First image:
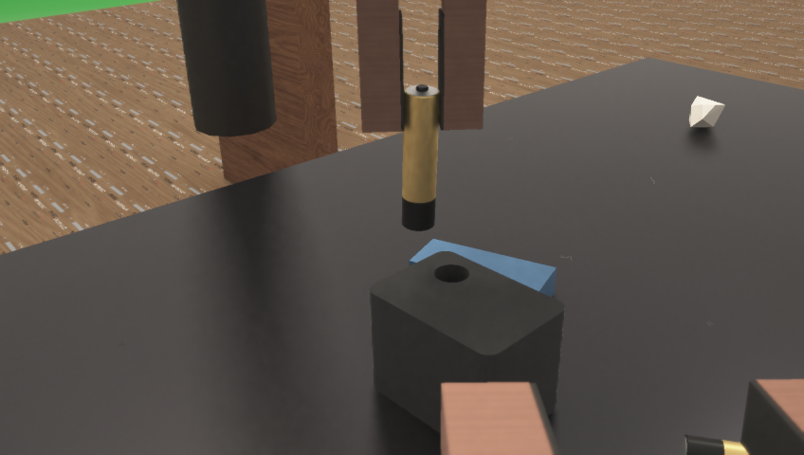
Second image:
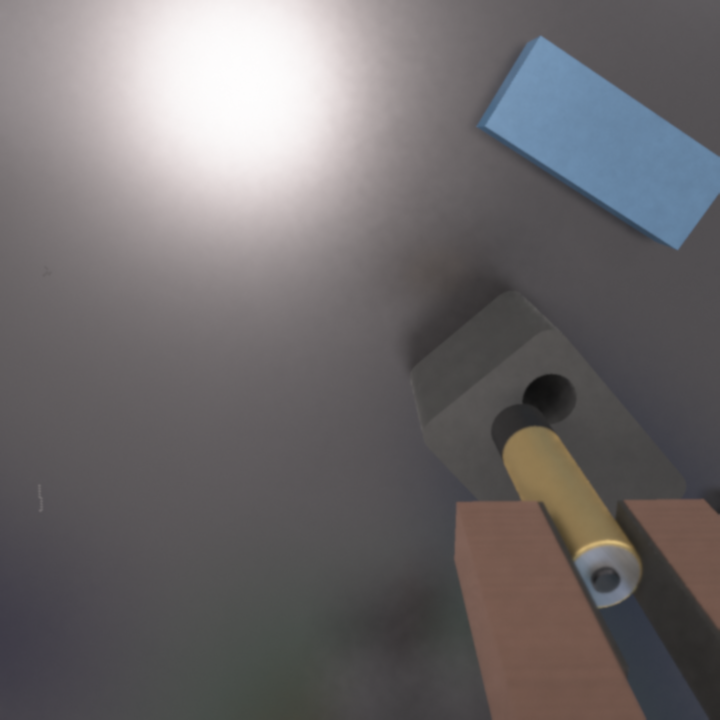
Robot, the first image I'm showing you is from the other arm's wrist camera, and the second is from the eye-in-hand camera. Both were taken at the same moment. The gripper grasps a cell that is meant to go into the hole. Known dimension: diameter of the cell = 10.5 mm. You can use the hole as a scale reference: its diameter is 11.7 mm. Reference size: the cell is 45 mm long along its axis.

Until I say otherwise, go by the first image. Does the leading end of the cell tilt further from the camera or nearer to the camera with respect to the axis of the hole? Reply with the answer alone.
Further
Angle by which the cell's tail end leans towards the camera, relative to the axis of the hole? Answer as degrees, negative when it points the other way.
2
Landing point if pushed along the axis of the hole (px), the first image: (418, 272)
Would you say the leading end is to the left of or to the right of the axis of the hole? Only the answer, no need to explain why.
Left
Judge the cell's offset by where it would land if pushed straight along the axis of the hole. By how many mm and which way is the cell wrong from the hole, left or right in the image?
11 mm left
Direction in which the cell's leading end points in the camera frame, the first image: [-0.02, 0.87, 0.49]
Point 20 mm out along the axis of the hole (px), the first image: (452, 218)
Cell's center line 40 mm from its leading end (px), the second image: (592, 557)
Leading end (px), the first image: (418, 223)
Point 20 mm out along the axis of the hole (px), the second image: (577, 438)
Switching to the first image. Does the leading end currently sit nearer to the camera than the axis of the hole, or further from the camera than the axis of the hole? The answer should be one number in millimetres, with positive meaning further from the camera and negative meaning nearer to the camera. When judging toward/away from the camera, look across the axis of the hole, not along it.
0
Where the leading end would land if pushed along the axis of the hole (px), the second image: (499, 394)
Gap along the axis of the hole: 18 mm
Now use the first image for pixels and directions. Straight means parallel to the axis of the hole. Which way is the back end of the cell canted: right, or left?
It's canted right.
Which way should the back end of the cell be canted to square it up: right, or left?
It should be canted left.
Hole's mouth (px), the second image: (549, 399)
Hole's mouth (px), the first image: (451, 273)
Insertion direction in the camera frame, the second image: [-0.01, -0.31, 0.95]
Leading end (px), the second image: (518, 428)
